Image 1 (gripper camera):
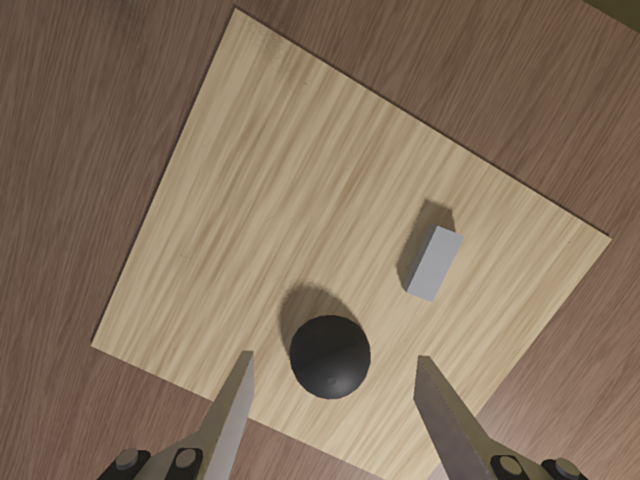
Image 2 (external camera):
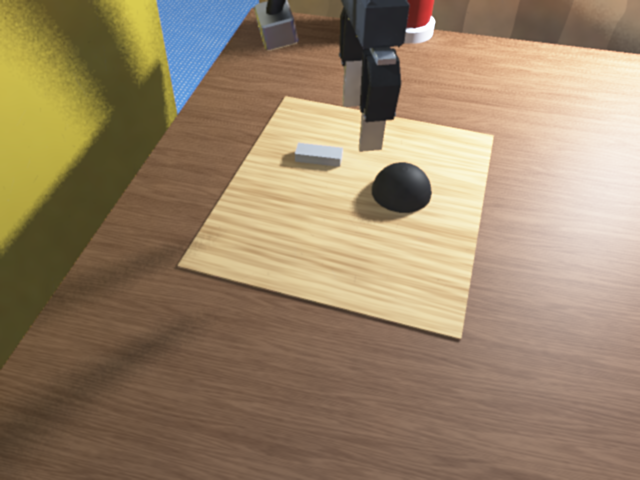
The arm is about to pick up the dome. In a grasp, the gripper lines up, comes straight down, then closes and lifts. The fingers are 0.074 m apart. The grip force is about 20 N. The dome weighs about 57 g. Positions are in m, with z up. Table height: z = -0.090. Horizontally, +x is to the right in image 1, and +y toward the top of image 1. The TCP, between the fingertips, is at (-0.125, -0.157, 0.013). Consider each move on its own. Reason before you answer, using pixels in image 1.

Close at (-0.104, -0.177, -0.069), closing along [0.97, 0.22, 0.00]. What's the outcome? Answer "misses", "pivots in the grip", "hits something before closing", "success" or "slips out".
Open fingertips: (309, 334) and (402, 314)
Their height above the table: 0.021 m
Way in: a finger hits the dome at (311, 350).
Answer: hits something before closing

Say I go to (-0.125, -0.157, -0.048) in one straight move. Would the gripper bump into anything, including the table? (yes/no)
Path of the gripper's tip: (334, 375) to (329, 313)
Height above the table: 0.103 m to 0.042 m
Nothing is in the way.
Answer: no

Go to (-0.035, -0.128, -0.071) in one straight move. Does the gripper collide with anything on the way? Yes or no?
Path of the gripper's tip: (334, 375) to (448, 263)
Height above the table: 0.103 m to 0.019 m
Nothing is in the way.
Answer: No
